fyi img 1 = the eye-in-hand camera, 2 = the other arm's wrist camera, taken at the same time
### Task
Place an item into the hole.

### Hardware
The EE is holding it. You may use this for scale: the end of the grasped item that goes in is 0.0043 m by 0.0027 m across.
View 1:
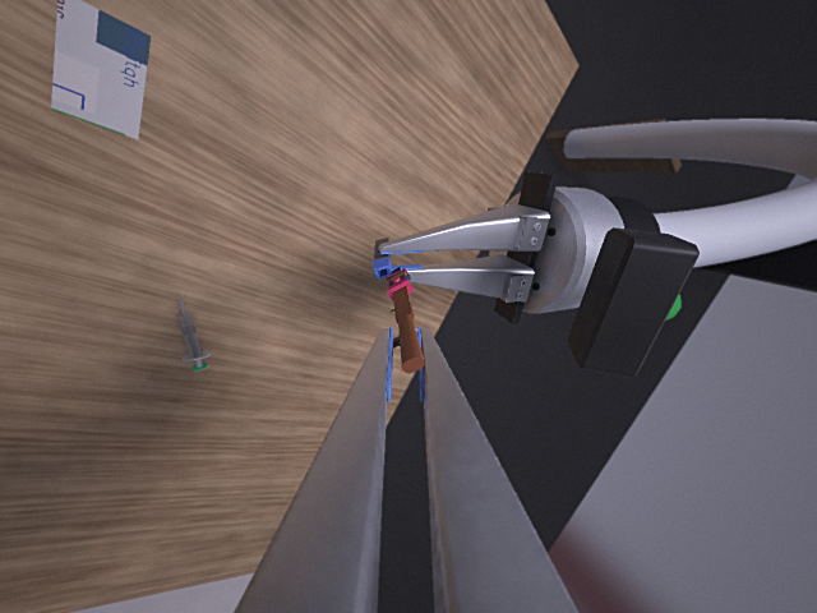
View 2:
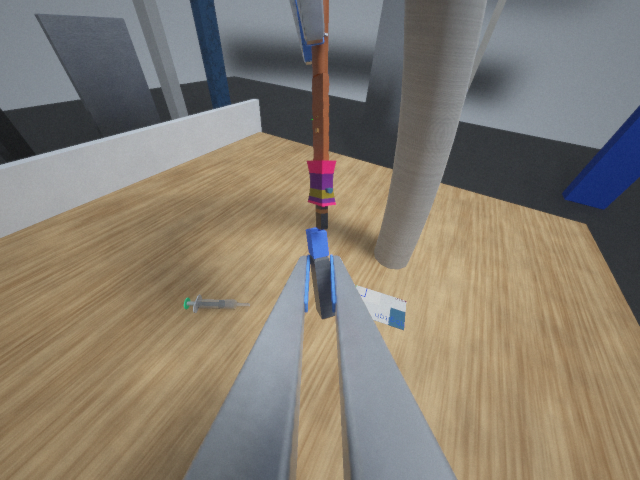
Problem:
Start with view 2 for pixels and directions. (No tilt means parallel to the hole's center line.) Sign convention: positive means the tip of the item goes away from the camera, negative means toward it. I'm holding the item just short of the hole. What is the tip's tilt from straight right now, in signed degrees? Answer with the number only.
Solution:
2
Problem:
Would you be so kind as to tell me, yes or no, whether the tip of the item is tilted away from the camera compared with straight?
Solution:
Yes
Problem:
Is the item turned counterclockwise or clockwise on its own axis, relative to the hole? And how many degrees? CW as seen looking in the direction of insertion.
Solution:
Unclear from this view: somewhere between 11 deg clockwise and 23 deg counterclockwise. A closer look or another angle would help.
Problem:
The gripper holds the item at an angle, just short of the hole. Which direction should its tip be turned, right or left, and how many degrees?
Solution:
Right, 6 degrees
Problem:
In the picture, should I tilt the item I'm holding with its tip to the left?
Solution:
No
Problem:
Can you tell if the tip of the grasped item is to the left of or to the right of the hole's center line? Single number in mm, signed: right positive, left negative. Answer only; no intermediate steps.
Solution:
2.3
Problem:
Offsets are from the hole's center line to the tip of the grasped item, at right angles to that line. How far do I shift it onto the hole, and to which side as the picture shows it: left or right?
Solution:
2.3 mm to the left
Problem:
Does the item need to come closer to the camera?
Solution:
No.
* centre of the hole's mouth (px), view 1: (382, 272)
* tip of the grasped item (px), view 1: (396, 270)
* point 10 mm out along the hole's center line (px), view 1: (382, 282)
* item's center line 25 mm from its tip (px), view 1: (400, 292)
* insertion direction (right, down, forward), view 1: [-0.06, -0.55, 0.84]
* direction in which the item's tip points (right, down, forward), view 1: [-0.10, -0.46, 0.88]
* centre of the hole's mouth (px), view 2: (315, 229)
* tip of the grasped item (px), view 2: (321, 228)
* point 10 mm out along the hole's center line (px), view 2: (312, 204)
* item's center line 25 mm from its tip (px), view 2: (320, 154)
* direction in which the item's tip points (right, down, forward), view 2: [0.01, 0.94, 0.33]
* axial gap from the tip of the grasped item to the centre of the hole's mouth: 2.1 mm
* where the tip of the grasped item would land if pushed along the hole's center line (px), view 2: (322, 234)
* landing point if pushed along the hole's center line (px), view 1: (396, 268)
